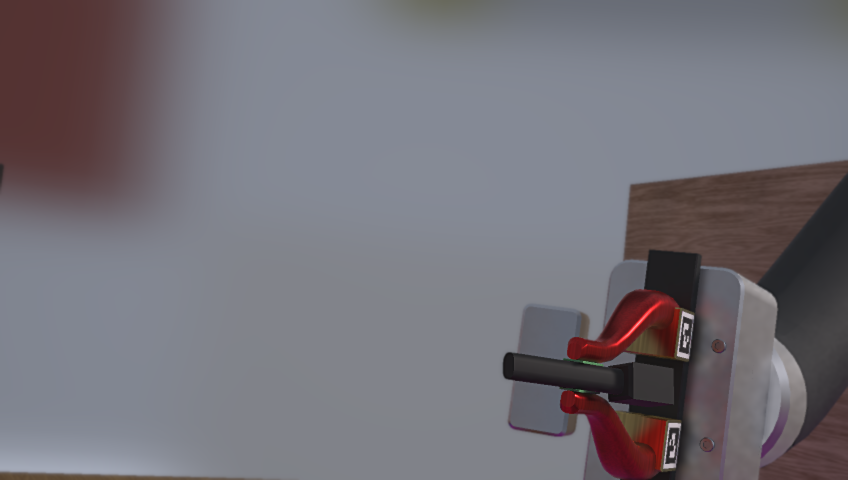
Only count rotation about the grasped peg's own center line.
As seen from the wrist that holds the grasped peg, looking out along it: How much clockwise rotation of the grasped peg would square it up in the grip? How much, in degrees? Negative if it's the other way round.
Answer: -12
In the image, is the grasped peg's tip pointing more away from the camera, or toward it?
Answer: toward
